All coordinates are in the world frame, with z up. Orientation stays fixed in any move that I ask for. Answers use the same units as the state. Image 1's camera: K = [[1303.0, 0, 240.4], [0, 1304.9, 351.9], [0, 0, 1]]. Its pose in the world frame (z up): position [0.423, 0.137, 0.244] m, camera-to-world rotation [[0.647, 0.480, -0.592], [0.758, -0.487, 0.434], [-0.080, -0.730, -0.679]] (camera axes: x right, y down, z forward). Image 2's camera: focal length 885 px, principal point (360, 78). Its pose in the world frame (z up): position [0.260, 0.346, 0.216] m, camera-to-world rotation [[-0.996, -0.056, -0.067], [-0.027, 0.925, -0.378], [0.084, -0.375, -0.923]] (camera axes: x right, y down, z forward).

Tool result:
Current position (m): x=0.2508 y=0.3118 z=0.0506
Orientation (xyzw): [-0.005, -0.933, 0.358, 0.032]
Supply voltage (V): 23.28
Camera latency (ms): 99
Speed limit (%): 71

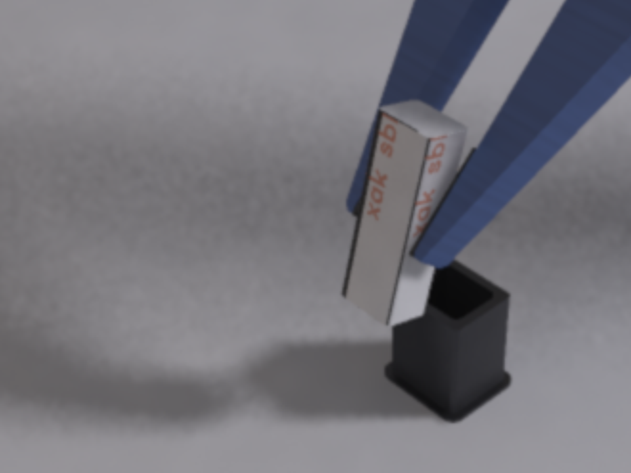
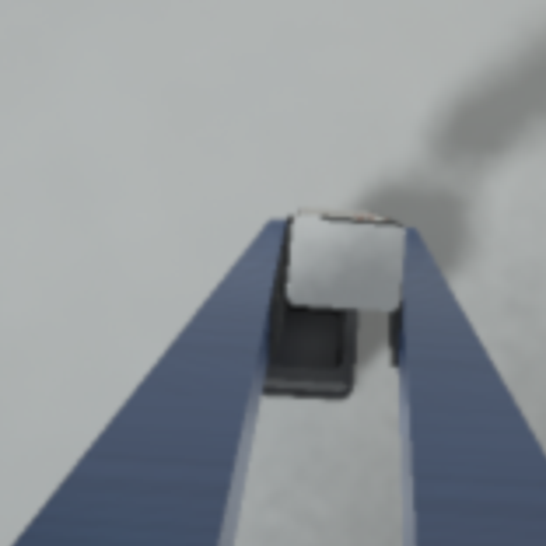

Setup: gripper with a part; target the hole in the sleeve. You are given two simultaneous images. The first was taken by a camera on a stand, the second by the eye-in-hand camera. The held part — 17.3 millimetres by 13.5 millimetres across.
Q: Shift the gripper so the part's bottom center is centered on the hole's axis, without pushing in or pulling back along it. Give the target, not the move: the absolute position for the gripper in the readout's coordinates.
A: x=0.2572 y=0.3293 z=0.0506

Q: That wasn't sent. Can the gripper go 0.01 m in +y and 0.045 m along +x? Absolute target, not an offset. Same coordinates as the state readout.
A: x=0.2958 y=0.3218 z=0.0506
